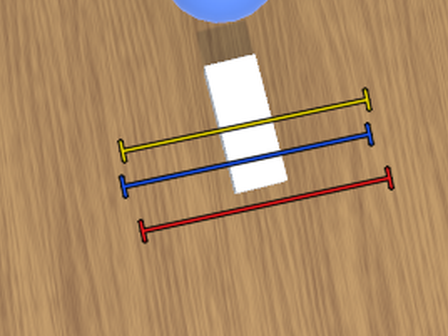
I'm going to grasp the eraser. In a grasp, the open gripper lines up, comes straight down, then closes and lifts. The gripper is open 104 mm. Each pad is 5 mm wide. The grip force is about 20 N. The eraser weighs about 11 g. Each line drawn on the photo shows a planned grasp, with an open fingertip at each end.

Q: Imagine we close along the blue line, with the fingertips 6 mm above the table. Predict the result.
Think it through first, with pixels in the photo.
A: Open fingertips: [123, 186] and [369, 134]
Way in: clear.
The fingers overlap it by 6 mm from their tips.
Width at the pads: 20 mm
Once gripped, the pads press on it head-on.
Weight: about 11 g
Center of mass: [244, 124], 15 mm horizontally from the middle of where it's gripped
The pads can hold that.
Answer: It's held firmly, and lifts cleanly.
